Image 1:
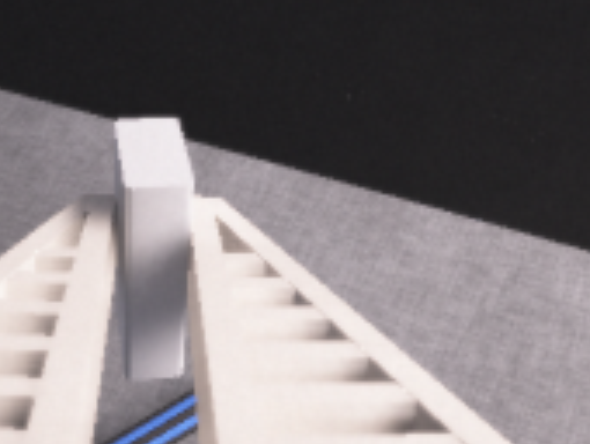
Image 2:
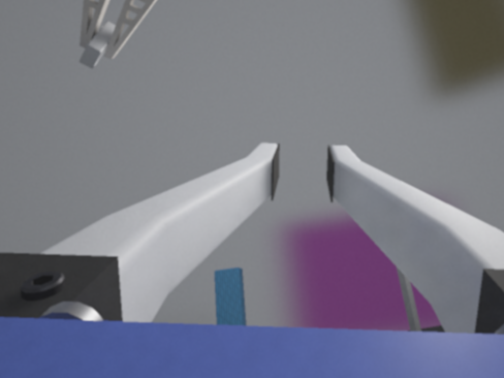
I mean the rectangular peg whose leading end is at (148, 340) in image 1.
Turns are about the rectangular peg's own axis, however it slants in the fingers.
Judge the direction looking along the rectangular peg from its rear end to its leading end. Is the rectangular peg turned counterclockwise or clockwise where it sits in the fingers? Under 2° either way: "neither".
counterclockwise

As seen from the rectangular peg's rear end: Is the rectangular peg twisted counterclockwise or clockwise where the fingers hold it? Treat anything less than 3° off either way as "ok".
counterclockwise

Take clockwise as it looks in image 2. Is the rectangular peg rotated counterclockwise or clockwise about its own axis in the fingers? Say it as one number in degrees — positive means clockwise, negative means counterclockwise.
8
